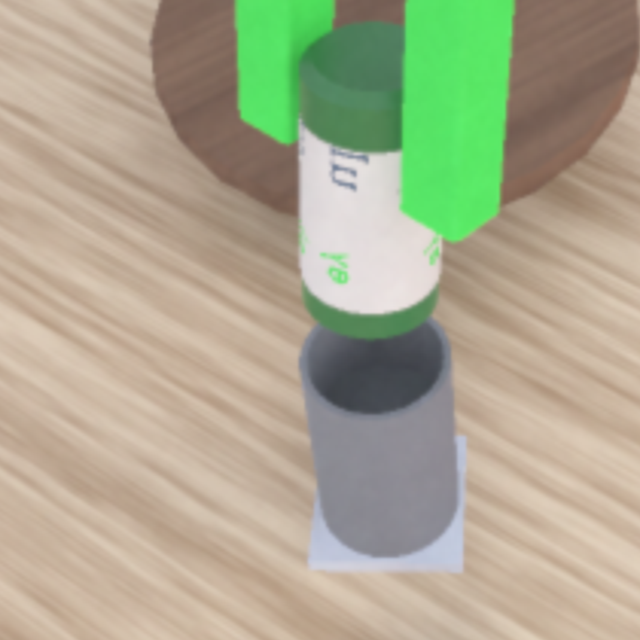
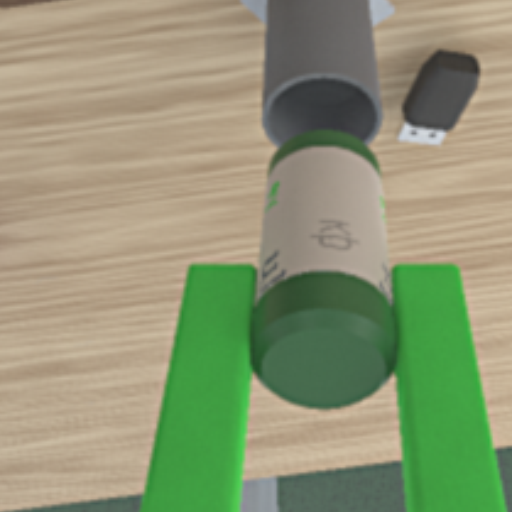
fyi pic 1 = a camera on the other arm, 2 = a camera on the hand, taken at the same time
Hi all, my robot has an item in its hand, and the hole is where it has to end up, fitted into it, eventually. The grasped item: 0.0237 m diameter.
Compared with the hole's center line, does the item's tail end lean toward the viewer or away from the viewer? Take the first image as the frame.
Away

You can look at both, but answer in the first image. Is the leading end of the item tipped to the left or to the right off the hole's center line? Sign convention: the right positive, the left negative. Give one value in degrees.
-5

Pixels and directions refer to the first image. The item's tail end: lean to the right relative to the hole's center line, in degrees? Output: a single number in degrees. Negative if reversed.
5

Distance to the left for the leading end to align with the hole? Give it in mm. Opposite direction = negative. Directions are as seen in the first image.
0
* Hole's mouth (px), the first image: [375, 357]
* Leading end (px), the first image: [370, 299]
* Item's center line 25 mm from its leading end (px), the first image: [372, 186]
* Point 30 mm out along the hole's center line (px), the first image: [363, 245]
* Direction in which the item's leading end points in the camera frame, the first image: [-0.04, 0.82, 0.57]
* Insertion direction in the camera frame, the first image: [0.03, 0.73, 0.68]
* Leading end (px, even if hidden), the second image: [324, 169]
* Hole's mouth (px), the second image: [322, 119]
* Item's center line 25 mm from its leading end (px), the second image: [323, 254]
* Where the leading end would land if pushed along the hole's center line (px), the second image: [322, 118]
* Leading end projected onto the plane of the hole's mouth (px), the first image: [376, 356]

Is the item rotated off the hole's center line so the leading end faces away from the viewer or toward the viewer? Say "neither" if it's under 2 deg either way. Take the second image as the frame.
Away
